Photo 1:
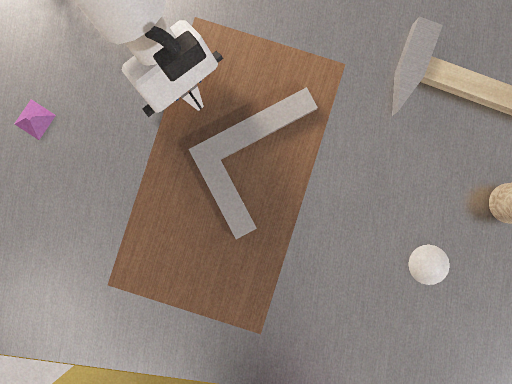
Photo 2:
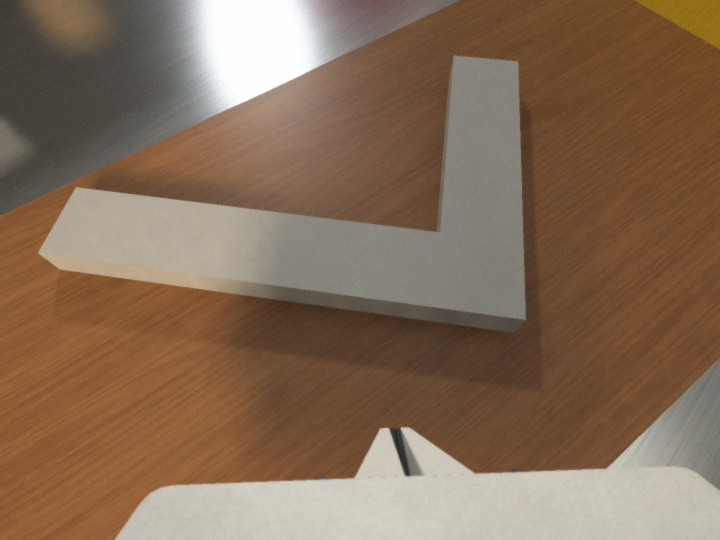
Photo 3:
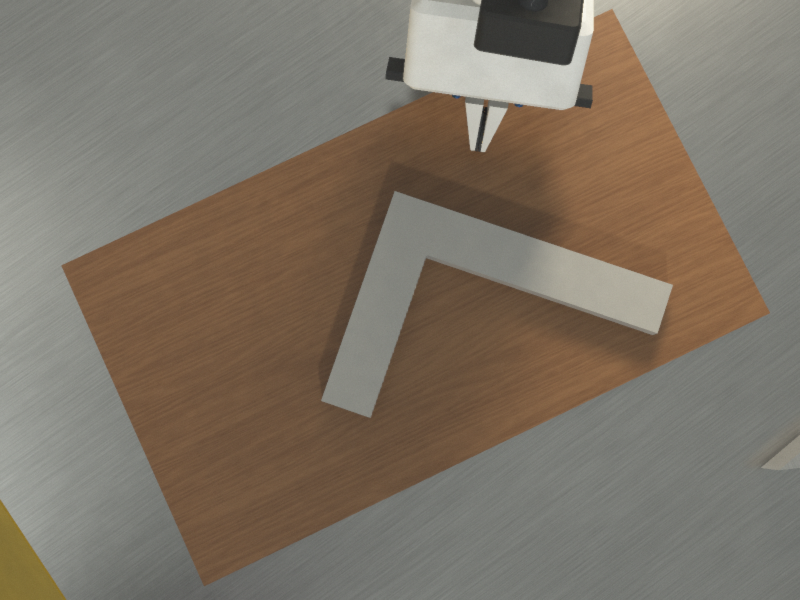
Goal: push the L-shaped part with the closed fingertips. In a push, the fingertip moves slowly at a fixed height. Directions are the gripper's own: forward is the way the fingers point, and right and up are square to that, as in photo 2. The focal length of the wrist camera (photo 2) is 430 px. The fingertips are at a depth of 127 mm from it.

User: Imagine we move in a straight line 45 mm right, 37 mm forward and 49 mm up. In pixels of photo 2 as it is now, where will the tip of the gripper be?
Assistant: [505, 252]

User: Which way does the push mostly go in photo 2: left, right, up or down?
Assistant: up

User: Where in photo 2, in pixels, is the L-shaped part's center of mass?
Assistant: [363, 212]

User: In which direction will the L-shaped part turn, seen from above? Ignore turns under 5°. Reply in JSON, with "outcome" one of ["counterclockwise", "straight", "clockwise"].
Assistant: {"outcome": "counterclockwise"}
